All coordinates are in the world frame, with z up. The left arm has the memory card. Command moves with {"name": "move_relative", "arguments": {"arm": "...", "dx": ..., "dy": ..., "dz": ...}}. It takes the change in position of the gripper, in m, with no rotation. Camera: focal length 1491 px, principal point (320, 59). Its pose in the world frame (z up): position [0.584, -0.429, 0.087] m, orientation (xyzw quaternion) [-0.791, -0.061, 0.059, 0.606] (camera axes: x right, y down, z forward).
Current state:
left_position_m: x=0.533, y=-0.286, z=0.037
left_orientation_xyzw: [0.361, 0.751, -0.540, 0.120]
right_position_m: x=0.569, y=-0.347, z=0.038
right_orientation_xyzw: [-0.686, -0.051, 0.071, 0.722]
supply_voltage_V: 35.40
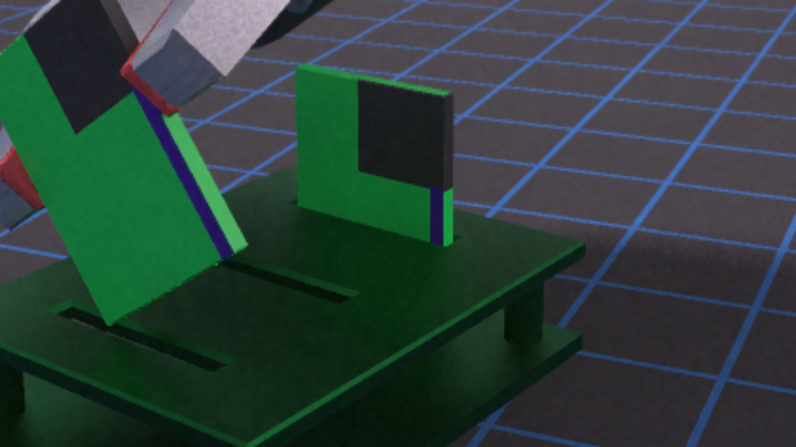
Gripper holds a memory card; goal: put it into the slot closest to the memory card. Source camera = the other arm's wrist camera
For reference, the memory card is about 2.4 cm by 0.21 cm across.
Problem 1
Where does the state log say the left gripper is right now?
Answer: x=0.533, y=-0.286, z=0.037
